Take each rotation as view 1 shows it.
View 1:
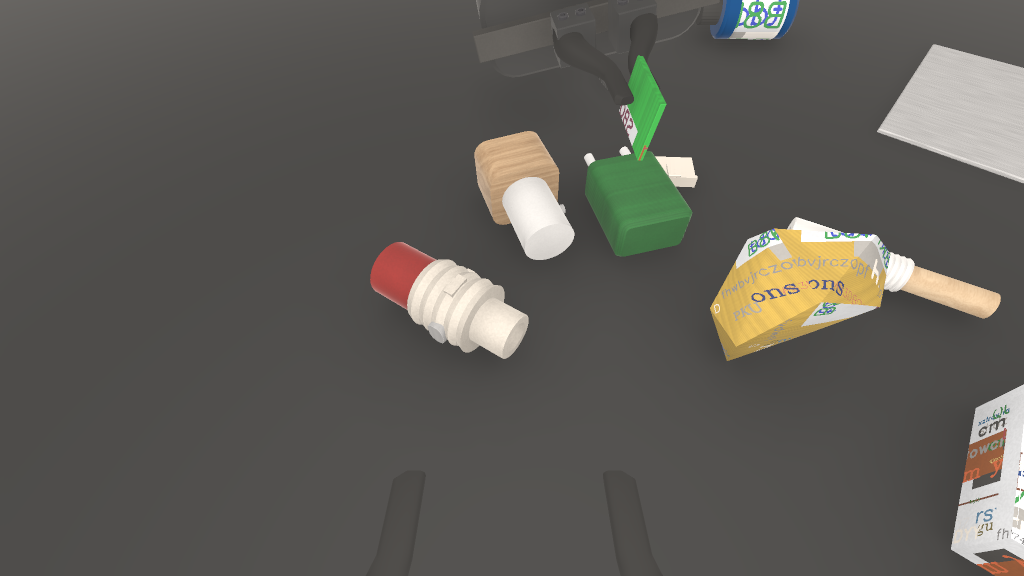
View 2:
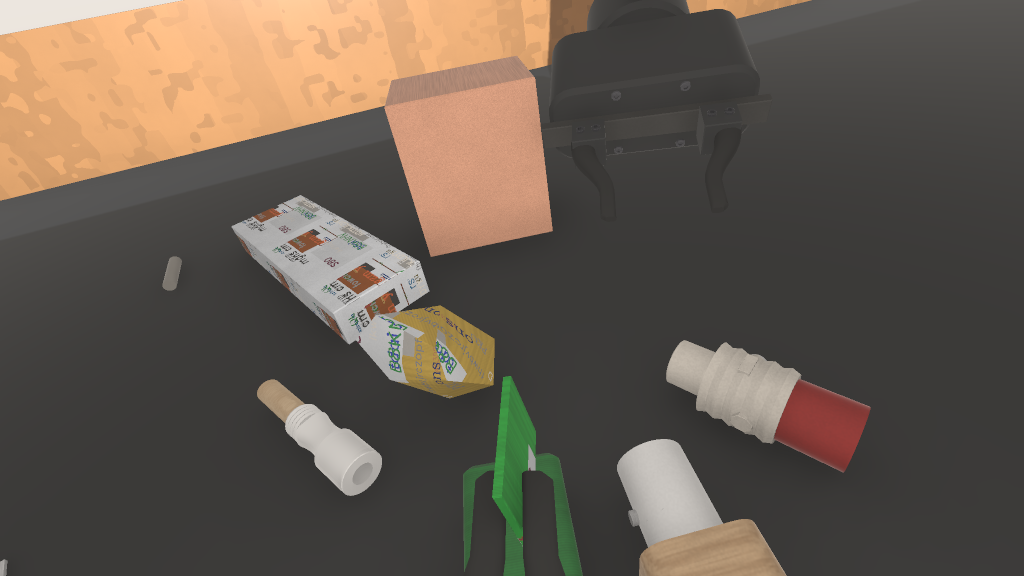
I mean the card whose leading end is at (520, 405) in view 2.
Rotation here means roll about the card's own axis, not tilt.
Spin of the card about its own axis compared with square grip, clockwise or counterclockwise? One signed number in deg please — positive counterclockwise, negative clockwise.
-17
